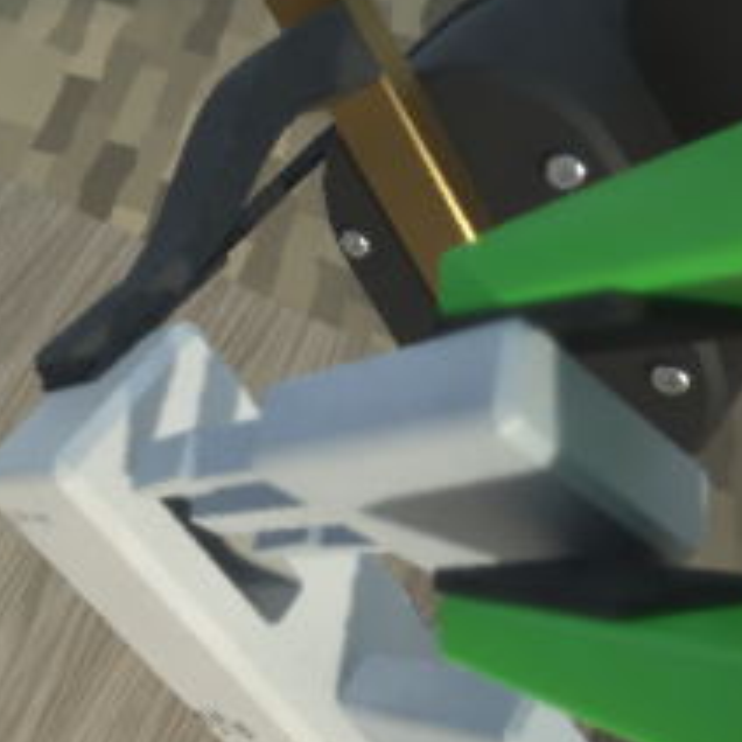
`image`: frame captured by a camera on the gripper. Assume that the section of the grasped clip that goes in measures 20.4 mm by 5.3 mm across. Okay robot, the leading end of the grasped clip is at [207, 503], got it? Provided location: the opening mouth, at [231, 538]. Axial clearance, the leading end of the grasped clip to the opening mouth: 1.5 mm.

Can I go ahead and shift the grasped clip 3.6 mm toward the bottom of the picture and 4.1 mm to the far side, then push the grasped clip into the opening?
No. Swing the grasped clip's rear end 4° toward the bottom of the picture and 3° to the near side, pivoting on its leading end. Roll it 22° clockwise, as seen from its rear end. Then make that move, and push it straight in.
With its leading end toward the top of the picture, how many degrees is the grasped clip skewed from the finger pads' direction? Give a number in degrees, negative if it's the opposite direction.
-7
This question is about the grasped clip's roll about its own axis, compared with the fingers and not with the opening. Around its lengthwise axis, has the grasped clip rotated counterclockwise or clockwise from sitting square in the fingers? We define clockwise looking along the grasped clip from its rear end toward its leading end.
Clockwise
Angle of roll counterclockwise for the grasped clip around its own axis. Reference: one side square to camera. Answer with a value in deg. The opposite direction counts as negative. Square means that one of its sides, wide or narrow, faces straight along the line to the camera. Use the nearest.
-29
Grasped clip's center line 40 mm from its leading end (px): [572, 455]
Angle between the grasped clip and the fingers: 10°
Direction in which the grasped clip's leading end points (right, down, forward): [-0.59, 0.12, 0.80]
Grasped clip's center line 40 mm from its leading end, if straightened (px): [553, 492]
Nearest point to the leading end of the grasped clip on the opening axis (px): [239, 538]
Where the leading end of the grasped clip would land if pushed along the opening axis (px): [199, 503]
